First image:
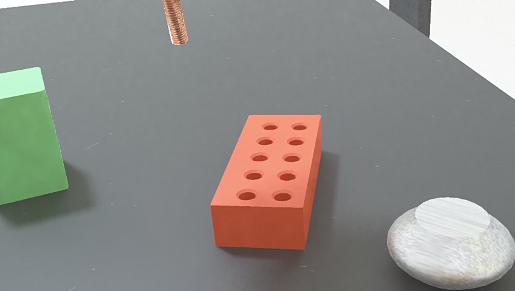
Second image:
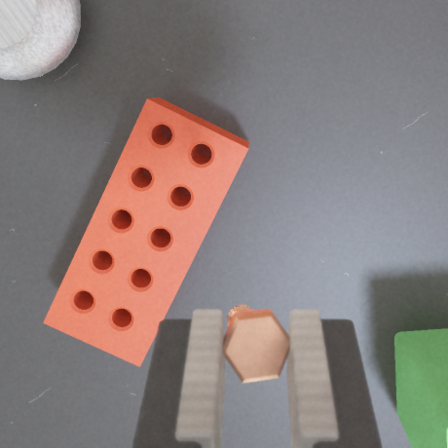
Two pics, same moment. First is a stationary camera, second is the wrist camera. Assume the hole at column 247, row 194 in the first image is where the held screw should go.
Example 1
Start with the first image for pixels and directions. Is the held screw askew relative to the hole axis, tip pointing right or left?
right
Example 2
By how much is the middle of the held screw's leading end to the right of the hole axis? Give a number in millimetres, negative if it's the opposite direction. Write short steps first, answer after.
Tip at [179, 40], hole at [247, 194]
Gap along the axis ≈ 72.1 mm
Pushed straight in, it lands at [197, 170]
Its miss has a component of 46.4 px left
Scale that way ≈ 1.94 px/mm
Offset = 46.4 / 1.94 = 23.9 mm
So: -23.9
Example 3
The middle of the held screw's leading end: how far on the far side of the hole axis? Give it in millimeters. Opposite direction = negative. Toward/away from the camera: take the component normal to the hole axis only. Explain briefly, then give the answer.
Tip at [179, 40], hole at [247, 194]
Gap along the axis ≈ 72.1 mm
Pushed straight in, it lands at [197, 170]
Its miss has a component of 29.6 px to the far side
Scale that way ≈ 0.96 px/mm
Offset = 29.6 / 0.96 = 30.8 mm
So: +30.8
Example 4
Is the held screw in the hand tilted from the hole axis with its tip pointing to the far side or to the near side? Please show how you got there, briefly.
If it were straight, the held screw would be seen about 73° from end-on
It's seen about 54° from end-on
Its back end leans 73 - 54 = 19° to the near side, so its tip points to the far side
So: far side
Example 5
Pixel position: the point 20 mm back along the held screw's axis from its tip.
[172, 6]
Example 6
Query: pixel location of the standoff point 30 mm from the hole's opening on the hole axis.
[241, 140]
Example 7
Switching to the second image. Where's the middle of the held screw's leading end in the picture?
[241, 319]
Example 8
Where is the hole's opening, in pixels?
[201, 154]
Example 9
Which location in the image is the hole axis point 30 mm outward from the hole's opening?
[191, 166]
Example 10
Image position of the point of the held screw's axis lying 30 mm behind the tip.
[253, 340]
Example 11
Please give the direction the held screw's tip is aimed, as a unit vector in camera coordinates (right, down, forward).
[-0.11, 0.18, 0.98]
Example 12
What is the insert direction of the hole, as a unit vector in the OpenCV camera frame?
[0.00, -0.14, 0.99]
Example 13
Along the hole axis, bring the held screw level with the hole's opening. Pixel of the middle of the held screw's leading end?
[245, 237]
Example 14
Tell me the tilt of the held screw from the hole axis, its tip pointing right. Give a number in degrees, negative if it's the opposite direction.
-6
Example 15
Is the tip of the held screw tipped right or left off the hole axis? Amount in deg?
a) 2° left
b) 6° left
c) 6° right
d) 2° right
b
